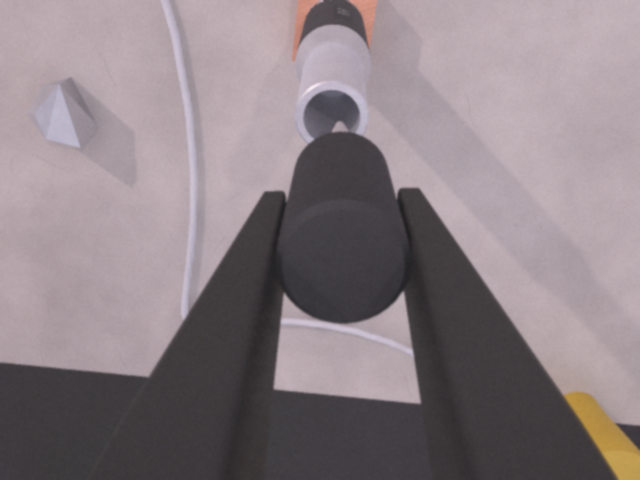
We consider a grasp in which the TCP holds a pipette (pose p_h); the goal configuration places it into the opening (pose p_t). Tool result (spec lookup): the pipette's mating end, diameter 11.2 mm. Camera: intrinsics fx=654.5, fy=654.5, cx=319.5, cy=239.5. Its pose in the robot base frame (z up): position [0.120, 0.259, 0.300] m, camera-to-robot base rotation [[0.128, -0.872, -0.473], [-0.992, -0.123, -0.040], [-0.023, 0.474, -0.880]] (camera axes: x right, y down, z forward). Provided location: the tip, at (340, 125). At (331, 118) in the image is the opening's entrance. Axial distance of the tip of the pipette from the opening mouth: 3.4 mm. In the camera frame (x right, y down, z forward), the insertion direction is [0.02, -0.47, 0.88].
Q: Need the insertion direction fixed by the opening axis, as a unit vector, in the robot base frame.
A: [0.00, 0.00, -1.00]
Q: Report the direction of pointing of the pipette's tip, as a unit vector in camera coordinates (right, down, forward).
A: [0.02, -0.38, 0.93]
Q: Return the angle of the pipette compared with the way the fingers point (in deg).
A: 7
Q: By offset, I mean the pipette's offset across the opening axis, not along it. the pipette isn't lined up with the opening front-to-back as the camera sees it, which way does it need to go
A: forward, toward the camera
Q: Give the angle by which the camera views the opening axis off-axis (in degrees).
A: 18
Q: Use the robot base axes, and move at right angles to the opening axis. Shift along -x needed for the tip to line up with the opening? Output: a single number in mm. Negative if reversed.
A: -1
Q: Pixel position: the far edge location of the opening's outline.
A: (331, 145)
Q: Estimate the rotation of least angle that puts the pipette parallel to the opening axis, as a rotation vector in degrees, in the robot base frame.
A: [1, -6, 0]
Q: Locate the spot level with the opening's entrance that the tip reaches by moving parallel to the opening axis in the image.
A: (340, 121)
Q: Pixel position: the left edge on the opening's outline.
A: (303, 118)
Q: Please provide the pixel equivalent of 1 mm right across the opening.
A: 3.9
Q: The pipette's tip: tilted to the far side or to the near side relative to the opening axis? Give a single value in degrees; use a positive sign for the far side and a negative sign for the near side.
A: 6
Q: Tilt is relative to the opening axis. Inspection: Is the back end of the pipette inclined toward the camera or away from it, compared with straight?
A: The back end is inclined 6° toward the camera.
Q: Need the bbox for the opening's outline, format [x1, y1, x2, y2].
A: [303, 89, 360, 145]
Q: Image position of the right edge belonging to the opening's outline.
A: (360, 118)
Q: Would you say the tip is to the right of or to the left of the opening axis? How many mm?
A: 2 mm right
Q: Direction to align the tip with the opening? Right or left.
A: left
